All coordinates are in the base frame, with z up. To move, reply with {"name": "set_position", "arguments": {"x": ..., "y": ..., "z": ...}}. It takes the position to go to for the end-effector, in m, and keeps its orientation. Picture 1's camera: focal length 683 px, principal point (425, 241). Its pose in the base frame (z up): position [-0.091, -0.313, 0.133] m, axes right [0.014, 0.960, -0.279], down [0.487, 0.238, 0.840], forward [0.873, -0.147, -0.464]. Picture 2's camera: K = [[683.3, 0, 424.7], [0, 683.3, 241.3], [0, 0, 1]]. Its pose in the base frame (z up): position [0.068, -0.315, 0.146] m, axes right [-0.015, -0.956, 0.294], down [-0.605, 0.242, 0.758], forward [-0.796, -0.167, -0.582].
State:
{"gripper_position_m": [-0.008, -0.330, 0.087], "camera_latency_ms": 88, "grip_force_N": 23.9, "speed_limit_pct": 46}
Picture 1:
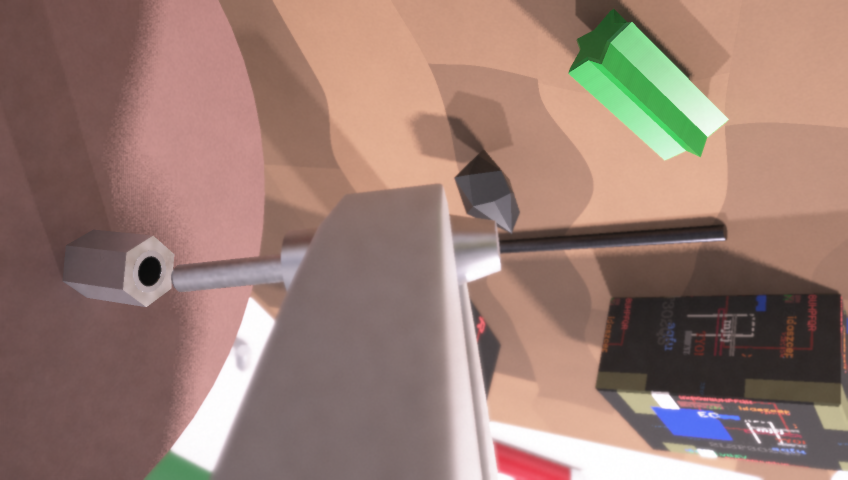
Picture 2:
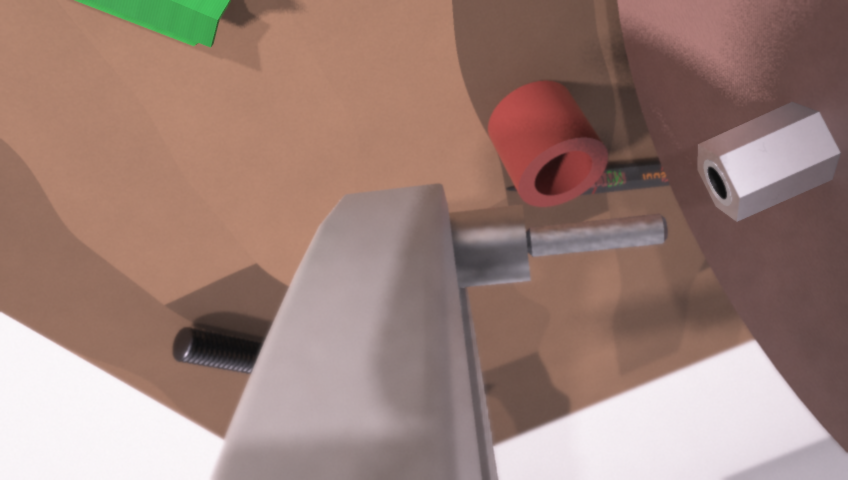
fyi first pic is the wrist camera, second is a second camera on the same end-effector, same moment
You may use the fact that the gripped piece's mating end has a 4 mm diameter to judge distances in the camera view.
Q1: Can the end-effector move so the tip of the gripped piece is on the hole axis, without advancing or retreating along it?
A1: {"name": "set_position", "arguments": {"x": -0.006, "y": -0.329, "z": 0.085}}
